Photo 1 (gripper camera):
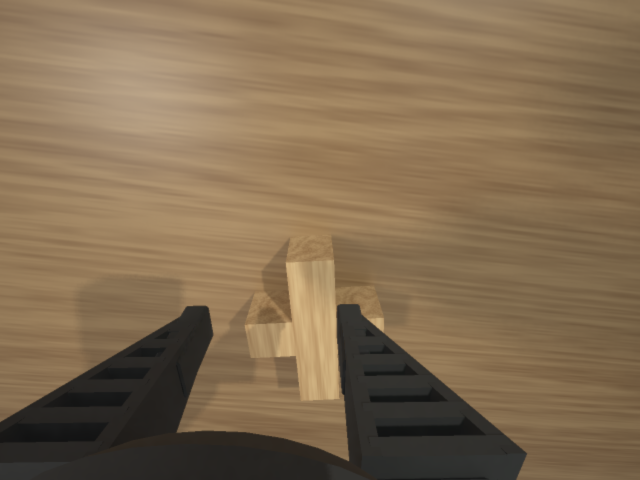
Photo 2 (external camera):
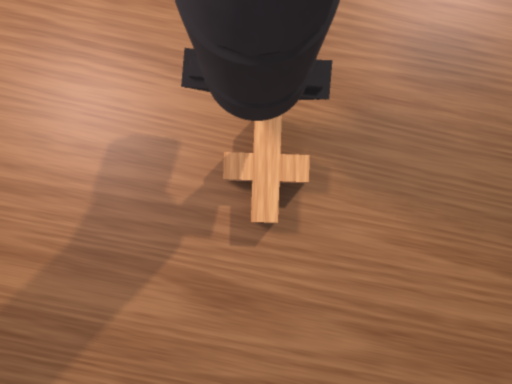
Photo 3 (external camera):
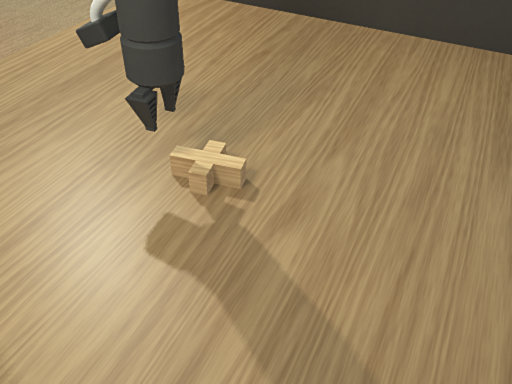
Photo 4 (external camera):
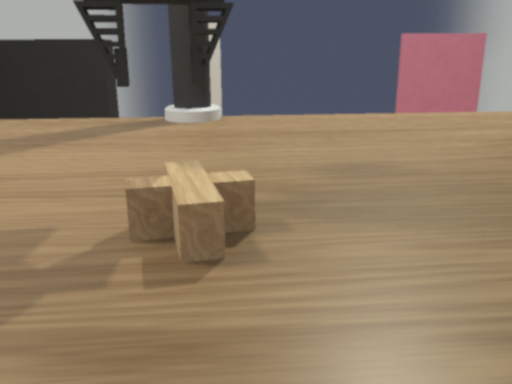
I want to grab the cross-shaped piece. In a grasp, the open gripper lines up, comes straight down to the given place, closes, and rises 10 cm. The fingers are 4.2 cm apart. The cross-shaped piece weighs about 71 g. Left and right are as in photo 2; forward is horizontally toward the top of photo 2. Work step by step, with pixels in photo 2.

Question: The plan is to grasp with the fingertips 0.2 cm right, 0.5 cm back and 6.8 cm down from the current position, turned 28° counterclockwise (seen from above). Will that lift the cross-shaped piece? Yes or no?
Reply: Open fingertips: (237, 121) and (279, 104)
Their height above the table: 1.7 cm
Way in: clear.
The fingers overlap it by 1.6 cm from their tips.
They only catch its edge, so the first finger pushes it aside.
Answer: No
